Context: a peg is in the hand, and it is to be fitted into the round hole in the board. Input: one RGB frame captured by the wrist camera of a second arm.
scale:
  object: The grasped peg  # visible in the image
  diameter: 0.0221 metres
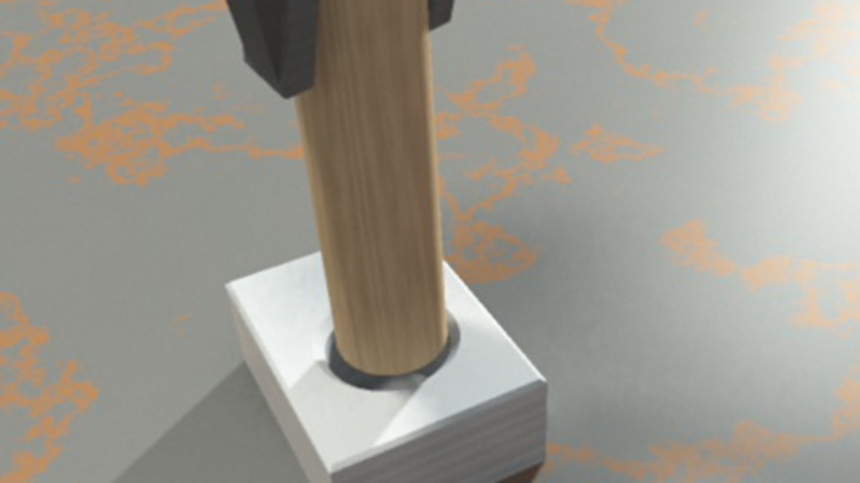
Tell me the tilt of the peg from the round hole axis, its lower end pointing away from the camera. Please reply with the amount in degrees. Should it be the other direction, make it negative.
+2.3

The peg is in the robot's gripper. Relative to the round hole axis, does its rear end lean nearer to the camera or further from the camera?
nearer

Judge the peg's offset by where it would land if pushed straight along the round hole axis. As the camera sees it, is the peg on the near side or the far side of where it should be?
the near side

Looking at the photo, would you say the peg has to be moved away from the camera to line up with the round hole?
Yes

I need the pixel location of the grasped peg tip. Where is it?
(391, 334)

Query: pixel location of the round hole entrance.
(386, 338)

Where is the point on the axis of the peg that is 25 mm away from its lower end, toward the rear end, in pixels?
(380, 236)

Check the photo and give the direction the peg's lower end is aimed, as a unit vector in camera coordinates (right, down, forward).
[0.05, 0.70, 0.71]

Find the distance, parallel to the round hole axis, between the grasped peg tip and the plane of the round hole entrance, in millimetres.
2.5 mm

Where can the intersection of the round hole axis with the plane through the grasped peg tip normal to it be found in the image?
(385, 329)

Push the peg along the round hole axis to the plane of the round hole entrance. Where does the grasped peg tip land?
(392, 343)
